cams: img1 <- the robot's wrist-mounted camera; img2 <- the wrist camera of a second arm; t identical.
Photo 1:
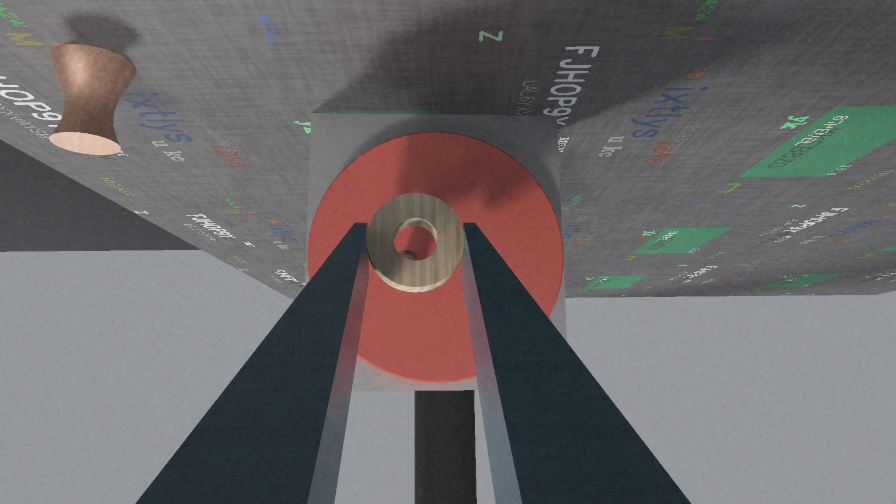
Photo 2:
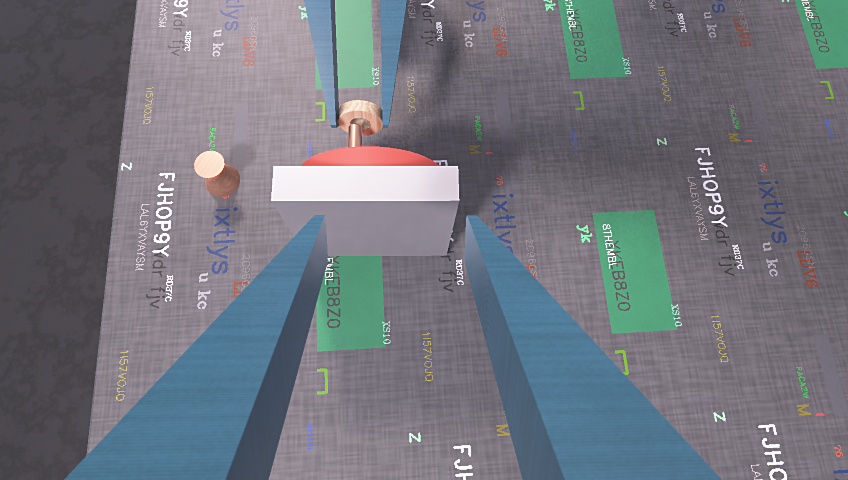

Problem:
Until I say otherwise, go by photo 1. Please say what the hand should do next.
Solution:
Swing the held ring's tail end 4 degrees toward the bottom of the picture, pivoting on its leading end. Move the held ring 2.2 mm to the left and 3.6 mm toward the bottom of the picture. Then push it straight on.
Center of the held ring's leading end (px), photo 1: [414, 246]
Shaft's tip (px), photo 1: [406, 262]
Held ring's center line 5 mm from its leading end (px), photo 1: [415, 240]
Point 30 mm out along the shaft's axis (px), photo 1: [404, 235]
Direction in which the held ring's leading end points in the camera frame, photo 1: [-0.08, 0.27, 0.96]
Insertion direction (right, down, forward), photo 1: [-0.05, 0.20, 0.98]
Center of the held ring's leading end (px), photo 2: [360, 123]
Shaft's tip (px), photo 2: [355, 125]
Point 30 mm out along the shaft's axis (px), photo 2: [356, 75]
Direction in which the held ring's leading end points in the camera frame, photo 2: [-0.02, 0.93, -0.36]
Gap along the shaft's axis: 2.8 mm
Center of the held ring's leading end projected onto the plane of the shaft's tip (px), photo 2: [360, 128]
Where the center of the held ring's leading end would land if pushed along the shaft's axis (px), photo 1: [414, 248]
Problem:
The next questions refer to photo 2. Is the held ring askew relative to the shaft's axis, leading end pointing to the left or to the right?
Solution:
Left
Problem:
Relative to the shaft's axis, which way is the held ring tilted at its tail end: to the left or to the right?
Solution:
Right
